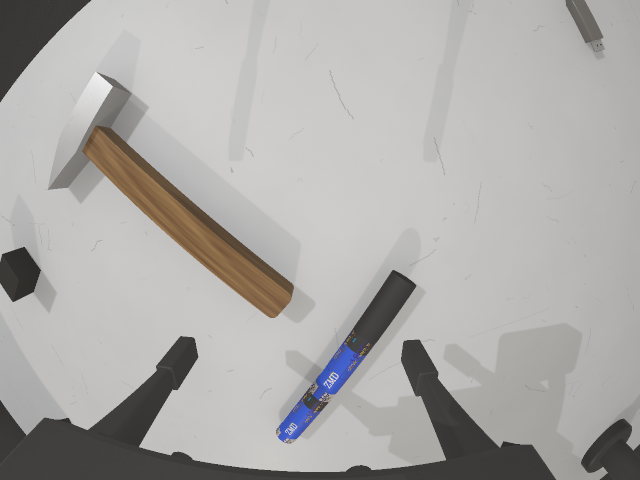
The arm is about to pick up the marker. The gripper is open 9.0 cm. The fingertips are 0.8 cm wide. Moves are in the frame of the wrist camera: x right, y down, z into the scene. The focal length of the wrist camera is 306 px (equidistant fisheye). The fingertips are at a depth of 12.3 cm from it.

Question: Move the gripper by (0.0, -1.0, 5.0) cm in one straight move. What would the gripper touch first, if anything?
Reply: The marker
